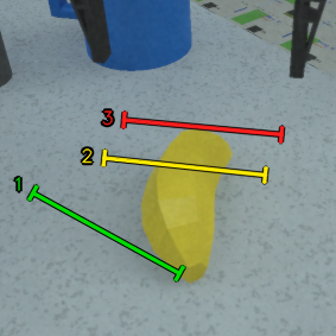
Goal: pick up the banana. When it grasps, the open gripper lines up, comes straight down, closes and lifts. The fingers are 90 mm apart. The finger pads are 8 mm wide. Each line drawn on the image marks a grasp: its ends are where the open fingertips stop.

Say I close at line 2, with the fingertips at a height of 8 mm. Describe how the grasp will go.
It's held firmly, and lifts cleanly.
